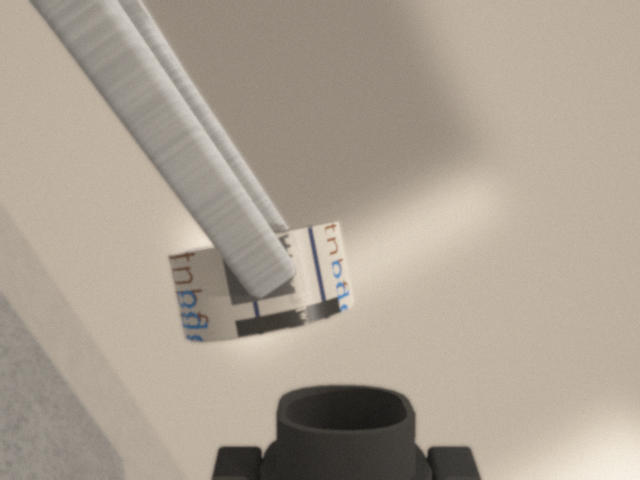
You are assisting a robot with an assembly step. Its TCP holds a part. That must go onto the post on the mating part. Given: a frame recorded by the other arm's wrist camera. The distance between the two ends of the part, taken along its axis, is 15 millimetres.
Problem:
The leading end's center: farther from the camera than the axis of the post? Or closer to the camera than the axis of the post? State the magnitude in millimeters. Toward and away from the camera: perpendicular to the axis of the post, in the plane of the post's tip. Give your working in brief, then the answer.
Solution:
Leading end at (272, 316), post at (344, 406)
Gap along the axis ≈ 17.2 mm
Pushed straight on, it lands at (272, 411)
Its miss has a component of 4.6 px closer to the camera
Scale that way ≈ 1.59 px/mm
Offset = 4.6 / 1.59 = 2.9 mm
=> Closer, 2.9 mm

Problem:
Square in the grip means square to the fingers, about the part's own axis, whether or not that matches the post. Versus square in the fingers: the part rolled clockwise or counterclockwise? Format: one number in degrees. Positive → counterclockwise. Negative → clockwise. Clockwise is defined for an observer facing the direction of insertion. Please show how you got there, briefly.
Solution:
Across its leading end, its midline runs from (191, 332) to (353, 300)
Square in the fingers, that would run from (191, 332) to (353, 300)
So it's rolled about 0°
=> 0

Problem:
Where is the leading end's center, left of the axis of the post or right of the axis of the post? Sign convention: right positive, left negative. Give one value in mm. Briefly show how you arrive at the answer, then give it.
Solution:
Leading end at (272, 316), post at (344, 406)
Gap along the axis ≈ 17.2 mm
Pushed straight on, it lands at (272, 411)
Its miss has a component of 72.5 px left
Scale that way ≈ 5.44 px/mm
Offset = 72.5 / 5.44 = 13.3 mm
=> -13.3
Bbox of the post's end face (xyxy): [276, 384, 415, 434]
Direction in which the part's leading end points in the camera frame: [0.19, 0.98, 0.04]
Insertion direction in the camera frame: [0.00, 1.00, 0.04]
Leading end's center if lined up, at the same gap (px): (345, 313)
